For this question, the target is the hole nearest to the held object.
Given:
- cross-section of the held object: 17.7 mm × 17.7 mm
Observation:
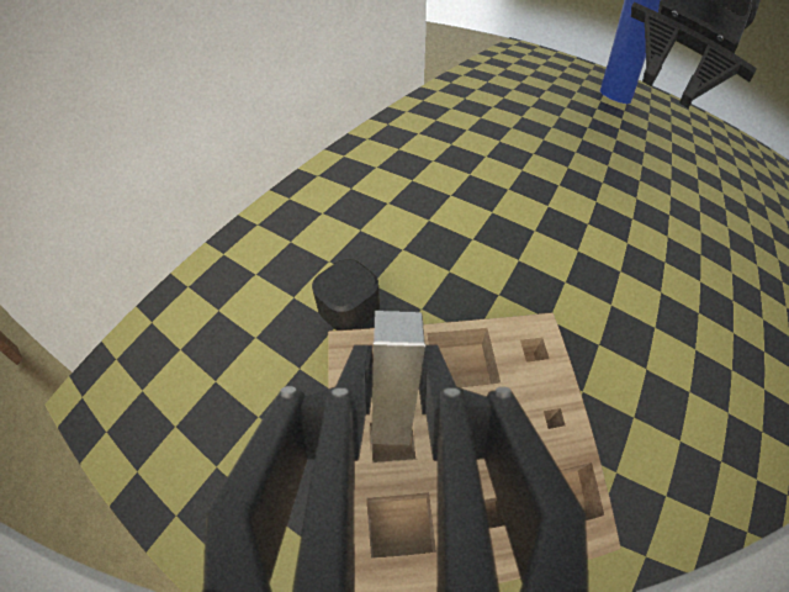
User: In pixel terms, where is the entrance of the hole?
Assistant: [392, 440]
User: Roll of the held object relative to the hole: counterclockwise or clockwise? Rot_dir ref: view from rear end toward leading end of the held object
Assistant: clockwise
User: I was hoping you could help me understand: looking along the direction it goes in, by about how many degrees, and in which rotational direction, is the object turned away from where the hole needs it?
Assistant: 5.2° clockwise
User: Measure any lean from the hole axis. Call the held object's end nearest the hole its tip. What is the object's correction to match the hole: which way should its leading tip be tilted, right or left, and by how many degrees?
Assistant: Right, 3.8 degrees
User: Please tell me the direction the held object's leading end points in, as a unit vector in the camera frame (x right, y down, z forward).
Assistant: [-0.06, 0.80, 0.60]
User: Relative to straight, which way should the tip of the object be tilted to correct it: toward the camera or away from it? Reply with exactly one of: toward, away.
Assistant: away
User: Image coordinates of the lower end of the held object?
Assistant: [390, 429]
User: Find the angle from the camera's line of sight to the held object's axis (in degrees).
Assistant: 33.4 degrees
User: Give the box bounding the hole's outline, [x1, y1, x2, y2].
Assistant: [369, 418, 416, 462]
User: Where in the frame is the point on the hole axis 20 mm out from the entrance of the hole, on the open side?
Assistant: [392, 430]
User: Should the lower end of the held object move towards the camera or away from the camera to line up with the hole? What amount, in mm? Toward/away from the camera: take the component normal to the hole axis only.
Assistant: away, 9 mm
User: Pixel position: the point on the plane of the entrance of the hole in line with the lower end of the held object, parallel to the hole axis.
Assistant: [391, 453]
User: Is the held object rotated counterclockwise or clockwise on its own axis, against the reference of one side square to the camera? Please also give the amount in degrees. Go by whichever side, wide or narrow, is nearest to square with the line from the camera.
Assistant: counterclockwise, 4.0 degrees
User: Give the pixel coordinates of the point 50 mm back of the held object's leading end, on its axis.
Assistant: [396, 358]
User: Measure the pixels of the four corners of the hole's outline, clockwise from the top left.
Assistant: [369, 422], [411, 418], [416, 458], [372, 462]
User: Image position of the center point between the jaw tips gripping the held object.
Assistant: [395, 366]
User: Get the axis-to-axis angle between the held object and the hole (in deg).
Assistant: 15.6 degrees
